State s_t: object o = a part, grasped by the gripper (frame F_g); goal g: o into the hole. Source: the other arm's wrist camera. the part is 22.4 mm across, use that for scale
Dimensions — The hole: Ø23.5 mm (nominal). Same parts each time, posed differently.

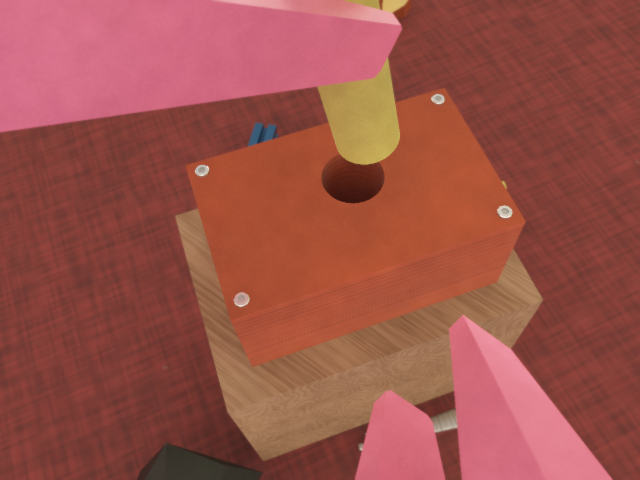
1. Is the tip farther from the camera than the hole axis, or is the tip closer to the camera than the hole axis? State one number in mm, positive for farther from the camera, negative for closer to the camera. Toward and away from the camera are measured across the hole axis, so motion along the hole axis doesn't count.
2.6
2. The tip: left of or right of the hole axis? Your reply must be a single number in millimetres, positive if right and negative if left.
5.0
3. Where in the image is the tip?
[367, 137]
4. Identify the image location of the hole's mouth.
[352, 176]

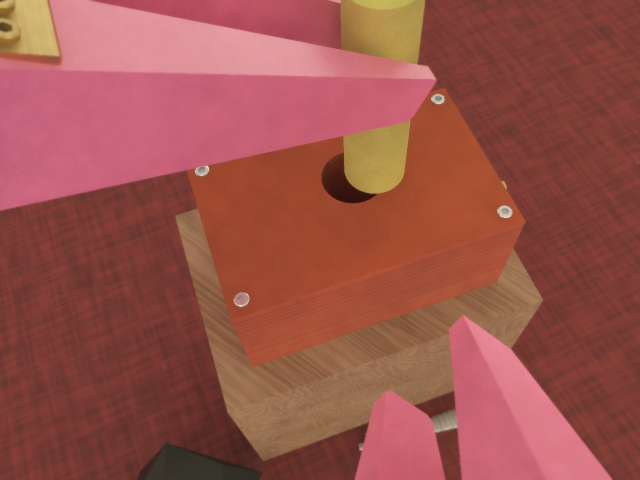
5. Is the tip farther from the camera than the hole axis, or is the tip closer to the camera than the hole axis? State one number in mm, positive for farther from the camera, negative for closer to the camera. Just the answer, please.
3.7
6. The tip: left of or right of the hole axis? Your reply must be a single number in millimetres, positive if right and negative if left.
7.9
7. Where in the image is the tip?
[374, 168]
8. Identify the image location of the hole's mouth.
[352, 176]

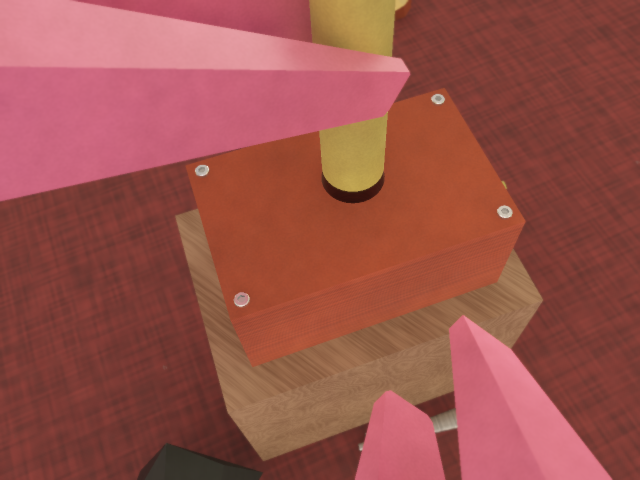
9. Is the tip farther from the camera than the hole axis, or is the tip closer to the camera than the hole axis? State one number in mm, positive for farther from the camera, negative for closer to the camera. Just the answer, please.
0.0
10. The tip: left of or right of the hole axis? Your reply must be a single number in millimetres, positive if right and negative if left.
0.0
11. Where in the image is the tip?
[352, 165]
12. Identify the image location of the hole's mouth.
[352, 176]

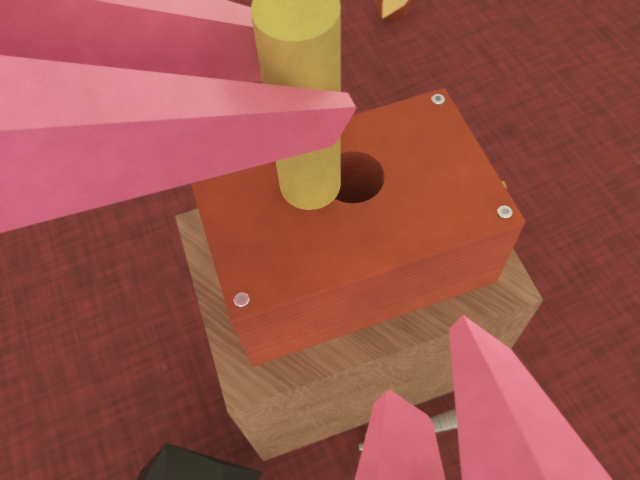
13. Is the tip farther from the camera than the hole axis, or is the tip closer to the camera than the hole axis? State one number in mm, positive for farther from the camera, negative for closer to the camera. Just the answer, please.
-2.4
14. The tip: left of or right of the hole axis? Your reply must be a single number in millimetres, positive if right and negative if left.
-15.9
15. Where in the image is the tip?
[310, 183]
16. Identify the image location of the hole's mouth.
[352, 176]

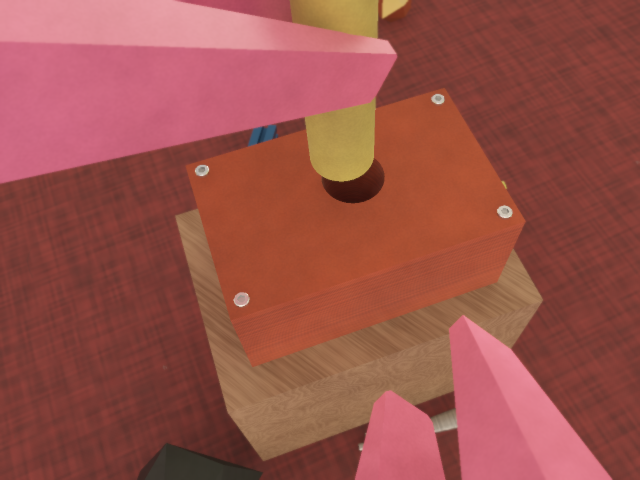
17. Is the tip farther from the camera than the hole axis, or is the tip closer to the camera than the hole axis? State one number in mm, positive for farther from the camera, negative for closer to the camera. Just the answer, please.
-1.2
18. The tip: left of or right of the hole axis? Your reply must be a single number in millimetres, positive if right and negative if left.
-3.9
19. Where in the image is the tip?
[341, 154]
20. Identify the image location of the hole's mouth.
[352, 176]

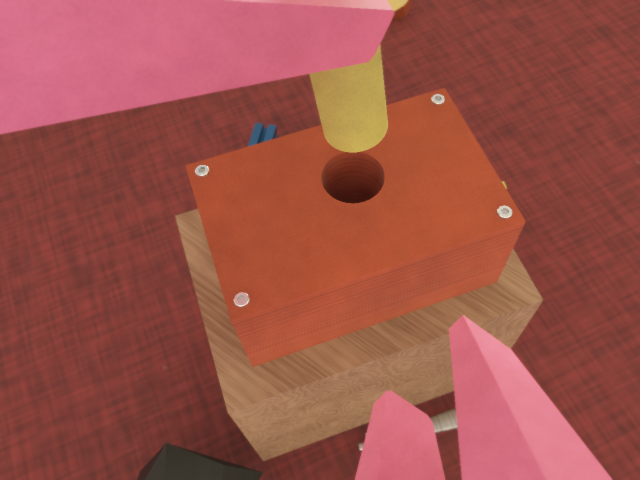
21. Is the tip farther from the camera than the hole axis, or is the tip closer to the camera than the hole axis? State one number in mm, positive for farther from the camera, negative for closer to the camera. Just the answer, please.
5.9
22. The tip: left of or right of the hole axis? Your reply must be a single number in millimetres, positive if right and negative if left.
0.9
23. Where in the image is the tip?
[355, 126]
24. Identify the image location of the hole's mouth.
[352, 176]

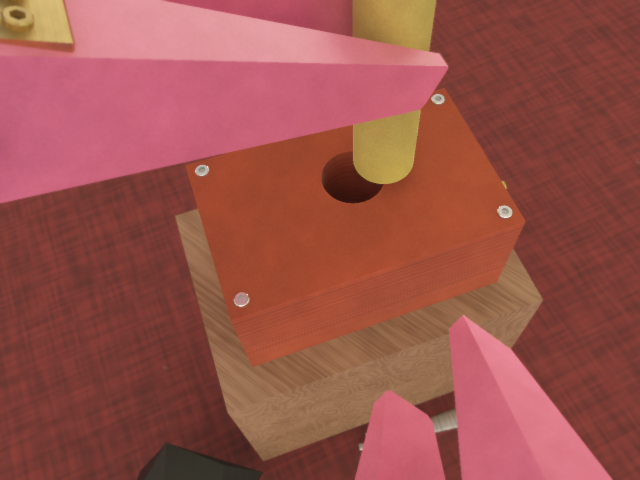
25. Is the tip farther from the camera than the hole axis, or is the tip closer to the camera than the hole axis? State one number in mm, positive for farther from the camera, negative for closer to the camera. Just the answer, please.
6.4
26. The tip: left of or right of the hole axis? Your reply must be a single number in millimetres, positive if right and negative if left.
11.0
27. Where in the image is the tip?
[383, 159]
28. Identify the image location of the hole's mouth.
[352, 176]
